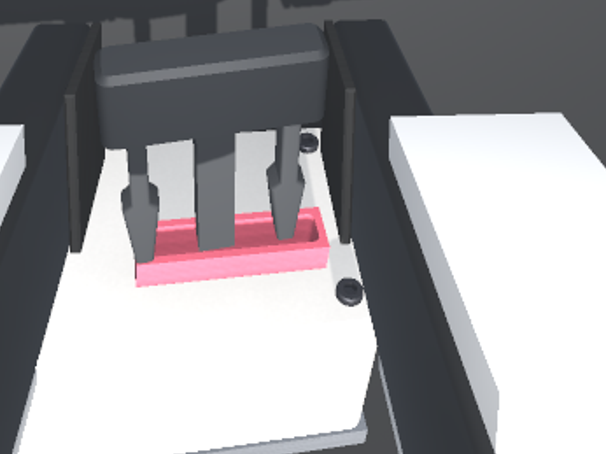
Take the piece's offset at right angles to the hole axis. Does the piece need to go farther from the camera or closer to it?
Farther from the camera, by 3.3 mm.
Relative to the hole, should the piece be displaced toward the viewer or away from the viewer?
Away from the viewer
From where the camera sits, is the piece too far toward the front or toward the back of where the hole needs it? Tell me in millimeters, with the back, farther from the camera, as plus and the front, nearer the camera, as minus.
-3.3 mm
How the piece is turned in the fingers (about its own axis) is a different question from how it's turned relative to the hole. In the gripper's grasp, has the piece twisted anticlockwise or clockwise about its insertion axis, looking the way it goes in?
Anticlockwise
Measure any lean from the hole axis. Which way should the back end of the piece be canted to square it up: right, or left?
It should be canted right.
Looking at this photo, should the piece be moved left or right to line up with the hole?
It should be moved right.
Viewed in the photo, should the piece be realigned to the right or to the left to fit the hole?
Right
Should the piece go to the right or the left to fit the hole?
It should go to the right.
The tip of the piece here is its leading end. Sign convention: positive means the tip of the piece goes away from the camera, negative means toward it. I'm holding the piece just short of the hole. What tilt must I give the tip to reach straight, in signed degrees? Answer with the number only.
-4
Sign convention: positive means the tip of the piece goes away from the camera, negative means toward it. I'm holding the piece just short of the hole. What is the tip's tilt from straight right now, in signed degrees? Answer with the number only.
4
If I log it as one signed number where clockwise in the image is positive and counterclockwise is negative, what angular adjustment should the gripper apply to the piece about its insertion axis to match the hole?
2°
